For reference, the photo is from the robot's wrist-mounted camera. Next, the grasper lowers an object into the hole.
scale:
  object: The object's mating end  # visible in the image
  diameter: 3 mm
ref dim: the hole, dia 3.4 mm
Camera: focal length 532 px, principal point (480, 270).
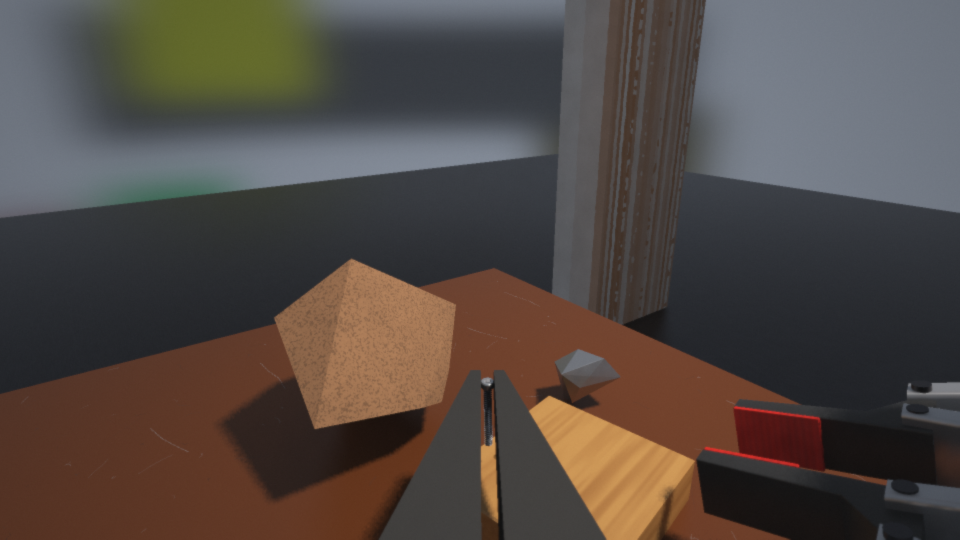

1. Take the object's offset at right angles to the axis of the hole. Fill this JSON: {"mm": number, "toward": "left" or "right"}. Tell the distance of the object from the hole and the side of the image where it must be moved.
{"mm": 3.4, "toward": "right"}

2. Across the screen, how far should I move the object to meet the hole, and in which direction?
3.4 mm to the right

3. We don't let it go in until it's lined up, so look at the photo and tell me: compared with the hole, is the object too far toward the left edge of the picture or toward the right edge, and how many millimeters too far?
Toward the left edge, 3.4 mm

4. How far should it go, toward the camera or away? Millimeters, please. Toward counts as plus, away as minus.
-3.4 mm

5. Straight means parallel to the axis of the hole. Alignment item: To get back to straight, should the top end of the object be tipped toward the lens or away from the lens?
The top end should be tipped 2° away from the lens.

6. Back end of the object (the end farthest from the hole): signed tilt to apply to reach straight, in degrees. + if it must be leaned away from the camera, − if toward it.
2°

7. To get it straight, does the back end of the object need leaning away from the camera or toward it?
Away from the camera
